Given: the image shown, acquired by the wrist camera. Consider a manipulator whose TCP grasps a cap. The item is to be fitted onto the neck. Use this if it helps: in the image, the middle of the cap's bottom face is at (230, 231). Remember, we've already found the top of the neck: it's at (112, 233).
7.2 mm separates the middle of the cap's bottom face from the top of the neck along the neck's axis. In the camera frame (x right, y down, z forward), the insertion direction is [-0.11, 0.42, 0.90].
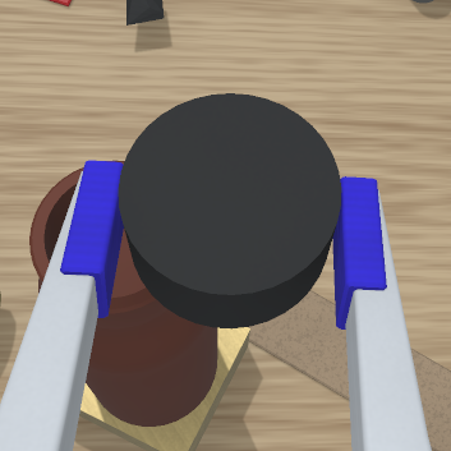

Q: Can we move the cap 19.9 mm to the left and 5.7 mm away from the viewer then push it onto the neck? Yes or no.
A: No. Tilt the cap's tail end 3° toward the viewer, pivoting on its bottom. Then make that move, and guide it straight on.
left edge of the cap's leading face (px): (130, 247)
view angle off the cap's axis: 22°
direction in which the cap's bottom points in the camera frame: [-0.09, 0.46, 0.88]
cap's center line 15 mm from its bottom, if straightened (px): (232, 198)
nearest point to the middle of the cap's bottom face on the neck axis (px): (108, 218)
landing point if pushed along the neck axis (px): (230, 245)
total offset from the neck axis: 20.7 mm
